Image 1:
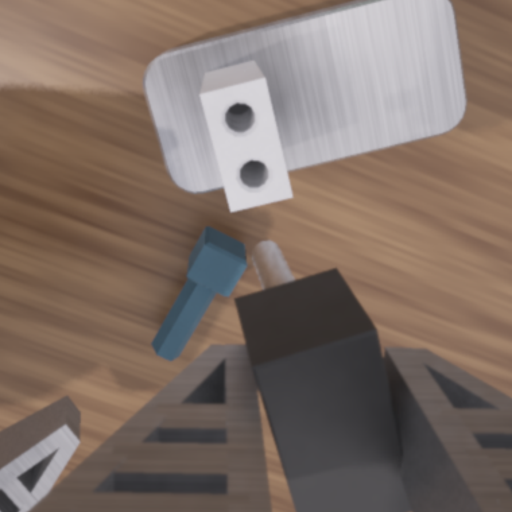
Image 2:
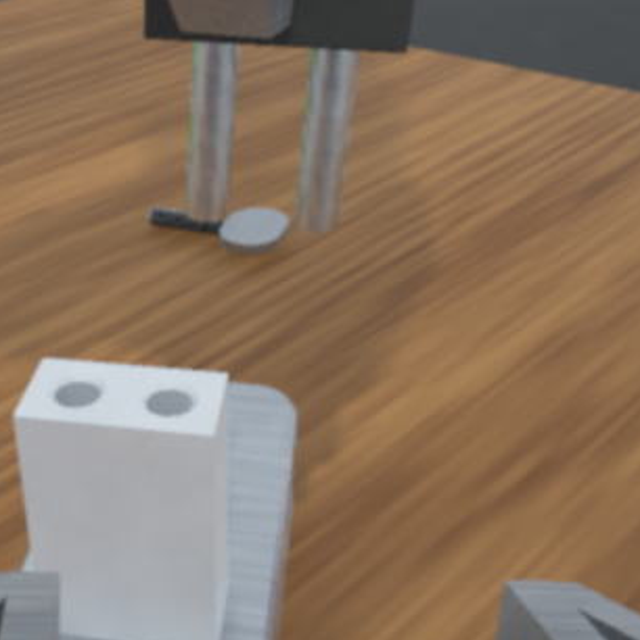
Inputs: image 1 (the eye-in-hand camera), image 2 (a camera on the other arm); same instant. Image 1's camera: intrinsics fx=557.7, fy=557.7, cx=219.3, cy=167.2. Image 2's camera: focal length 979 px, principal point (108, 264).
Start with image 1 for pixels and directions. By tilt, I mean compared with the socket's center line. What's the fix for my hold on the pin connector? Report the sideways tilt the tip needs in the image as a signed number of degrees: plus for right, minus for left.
6°

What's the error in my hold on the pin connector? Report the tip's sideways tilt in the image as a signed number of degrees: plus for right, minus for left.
-6°

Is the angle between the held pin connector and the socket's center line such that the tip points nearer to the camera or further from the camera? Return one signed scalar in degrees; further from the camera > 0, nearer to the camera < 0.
-3

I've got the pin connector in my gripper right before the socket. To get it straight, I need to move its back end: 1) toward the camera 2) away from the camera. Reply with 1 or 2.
1

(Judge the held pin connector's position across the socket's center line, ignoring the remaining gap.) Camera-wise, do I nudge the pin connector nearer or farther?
nearer

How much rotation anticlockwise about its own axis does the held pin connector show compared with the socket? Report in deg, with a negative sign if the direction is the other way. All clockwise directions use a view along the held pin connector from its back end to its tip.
+1

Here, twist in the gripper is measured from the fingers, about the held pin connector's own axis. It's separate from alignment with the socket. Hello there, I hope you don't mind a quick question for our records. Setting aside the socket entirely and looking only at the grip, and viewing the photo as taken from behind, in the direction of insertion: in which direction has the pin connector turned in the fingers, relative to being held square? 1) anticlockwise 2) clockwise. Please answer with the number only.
1

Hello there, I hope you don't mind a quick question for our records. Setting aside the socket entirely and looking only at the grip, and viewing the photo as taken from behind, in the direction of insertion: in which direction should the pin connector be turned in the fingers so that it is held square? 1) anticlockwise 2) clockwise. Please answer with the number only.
2

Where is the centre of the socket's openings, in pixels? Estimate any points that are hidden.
(247, 147)

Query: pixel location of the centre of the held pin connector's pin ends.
(274, 286)

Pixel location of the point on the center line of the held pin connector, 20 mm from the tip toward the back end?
(306, 363)

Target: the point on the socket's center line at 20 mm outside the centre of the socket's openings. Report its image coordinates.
(252, 176)

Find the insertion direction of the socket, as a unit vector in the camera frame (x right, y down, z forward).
[0.00, -0.27, 0.96]

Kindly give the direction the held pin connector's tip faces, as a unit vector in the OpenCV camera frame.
[-0.11, -0.30, 0.95]

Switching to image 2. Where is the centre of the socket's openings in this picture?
(122, 394)

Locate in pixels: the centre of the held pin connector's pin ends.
(261, 219)

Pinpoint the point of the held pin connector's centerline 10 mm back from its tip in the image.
(268, 131)

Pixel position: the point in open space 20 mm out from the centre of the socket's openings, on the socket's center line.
(113, 255)

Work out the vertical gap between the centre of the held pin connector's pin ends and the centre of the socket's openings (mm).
26 mm

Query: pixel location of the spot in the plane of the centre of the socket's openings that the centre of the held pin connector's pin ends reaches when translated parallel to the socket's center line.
(258, 410)

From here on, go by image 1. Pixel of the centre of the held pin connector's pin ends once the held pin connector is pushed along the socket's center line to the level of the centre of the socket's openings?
(263, 226)

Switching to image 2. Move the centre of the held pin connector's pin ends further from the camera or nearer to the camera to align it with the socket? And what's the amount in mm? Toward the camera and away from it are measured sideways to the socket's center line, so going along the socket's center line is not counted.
Further, 4 mm

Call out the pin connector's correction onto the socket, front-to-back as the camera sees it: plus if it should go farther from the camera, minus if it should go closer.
+4 mm
